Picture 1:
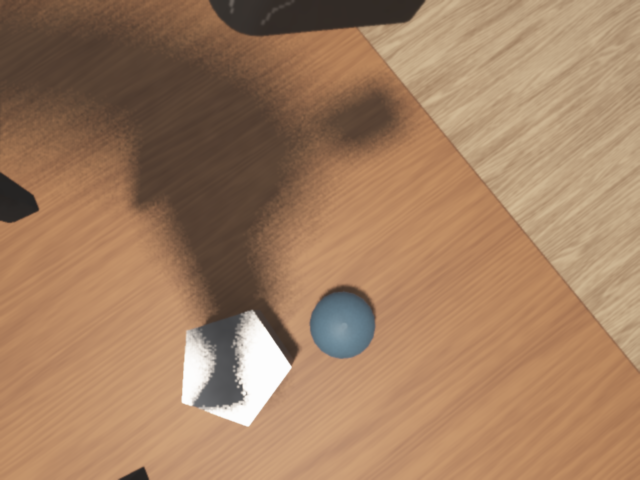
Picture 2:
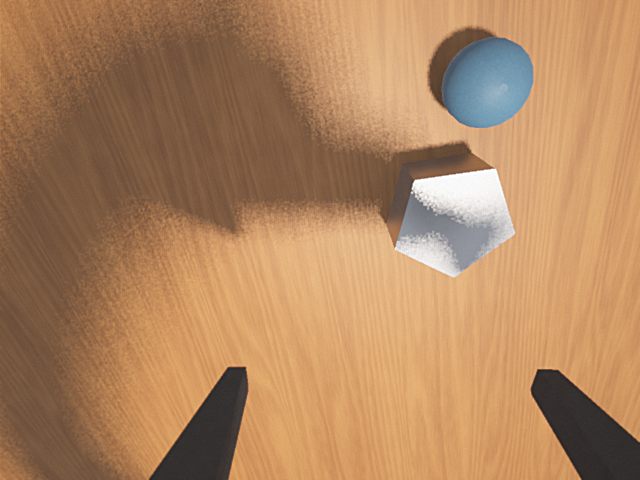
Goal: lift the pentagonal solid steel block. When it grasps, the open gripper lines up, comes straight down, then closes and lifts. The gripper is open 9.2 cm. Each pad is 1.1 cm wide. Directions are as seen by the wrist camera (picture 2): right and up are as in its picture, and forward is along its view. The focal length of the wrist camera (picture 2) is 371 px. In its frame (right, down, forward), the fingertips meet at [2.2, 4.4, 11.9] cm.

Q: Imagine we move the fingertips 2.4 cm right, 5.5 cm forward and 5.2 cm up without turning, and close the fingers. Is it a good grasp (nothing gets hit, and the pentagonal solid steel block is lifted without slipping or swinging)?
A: Yes.

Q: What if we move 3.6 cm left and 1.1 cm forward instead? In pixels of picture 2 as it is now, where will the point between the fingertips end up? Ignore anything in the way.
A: [282, 366]

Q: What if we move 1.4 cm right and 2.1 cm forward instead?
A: [417, 357]

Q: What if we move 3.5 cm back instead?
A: [418, 434]

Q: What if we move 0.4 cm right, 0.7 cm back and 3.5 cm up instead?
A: [406, 272]
